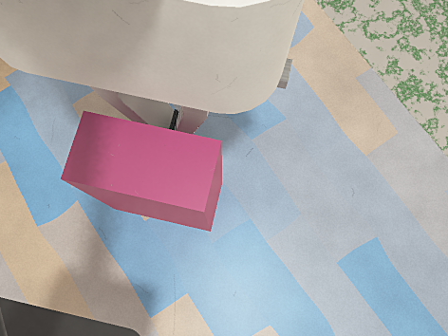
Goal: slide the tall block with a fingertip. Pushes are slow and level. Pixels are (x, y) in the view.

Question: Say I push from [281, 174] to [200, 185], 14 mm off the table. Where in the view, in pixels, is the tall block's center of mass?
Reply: [158, 181]

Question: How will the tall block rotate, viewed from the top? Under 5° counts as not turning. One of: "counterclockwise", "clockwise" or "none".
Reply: none
